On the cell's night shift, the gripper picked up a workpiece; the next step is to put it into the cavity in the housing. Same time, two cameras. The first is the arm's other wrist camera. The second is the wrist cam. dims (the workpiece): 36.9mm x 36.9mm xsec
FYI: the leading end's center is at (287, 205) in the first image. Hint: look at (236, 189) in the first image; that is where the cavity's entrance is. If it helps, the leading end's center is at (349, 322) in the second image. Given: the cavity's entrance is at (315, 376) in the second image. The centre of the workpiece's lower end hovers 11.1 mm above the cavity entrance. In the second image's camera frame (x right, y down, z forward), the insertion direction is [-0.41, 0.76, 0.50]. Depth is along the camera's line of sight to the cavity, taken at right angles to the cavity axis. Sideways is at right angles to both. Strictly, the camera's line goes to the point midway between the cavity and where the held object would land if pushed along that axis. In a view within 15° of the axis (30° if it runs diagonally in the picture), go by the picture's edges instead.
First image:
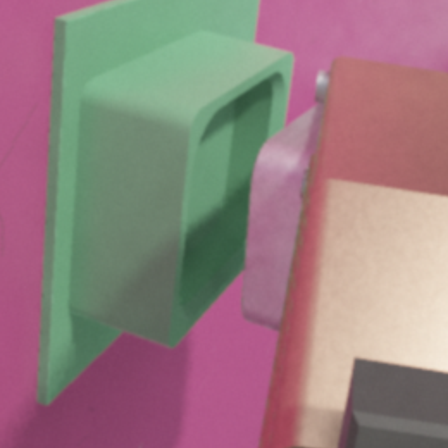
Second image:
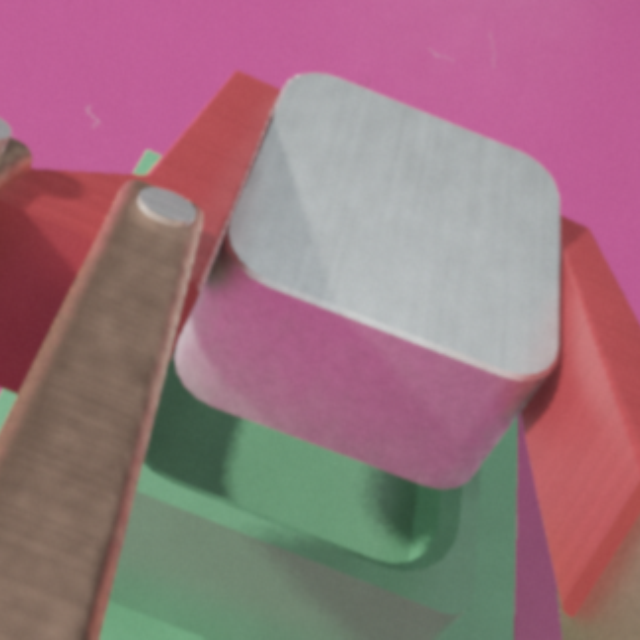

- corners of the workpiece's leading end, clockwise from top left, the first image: (253, 150), (329, 95), (313, 247), (239, 329)
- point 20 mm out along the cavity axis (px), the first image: (329, 217)
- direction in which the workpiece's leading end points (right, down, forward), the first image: [-0.93, -0.20, 0.32]
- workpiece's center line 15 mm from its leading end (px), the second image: (392, 241)
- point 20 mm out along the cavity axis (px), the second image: (378, 273)
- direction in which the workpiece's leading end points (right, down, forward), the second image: [-0.36, 0.76, 0.54]
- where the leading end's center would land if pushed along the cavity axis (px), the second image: (315, 376)
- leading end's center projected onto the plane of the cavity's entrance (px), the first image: (236, 190)

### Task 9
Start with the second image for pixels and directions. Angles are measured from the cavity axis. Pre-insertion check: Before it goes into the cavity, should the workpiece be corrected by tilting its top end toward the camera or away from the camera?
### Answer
Its top end should be tilted 3° away from the camera.

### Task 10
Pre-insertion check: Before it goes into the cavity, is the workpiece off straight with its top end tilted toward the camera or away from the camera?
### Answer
Its top end is tilted 3° toward the camera.

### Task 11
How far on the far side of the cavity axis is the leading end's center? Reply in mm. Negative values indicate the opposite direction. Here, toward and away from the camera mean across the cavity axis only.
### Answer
0.0

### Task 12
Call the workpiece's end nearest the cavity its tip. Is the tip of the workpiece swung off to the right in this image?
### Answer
Yes.

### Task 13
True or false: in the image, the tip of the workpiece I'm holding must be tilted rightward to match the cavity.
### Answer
False
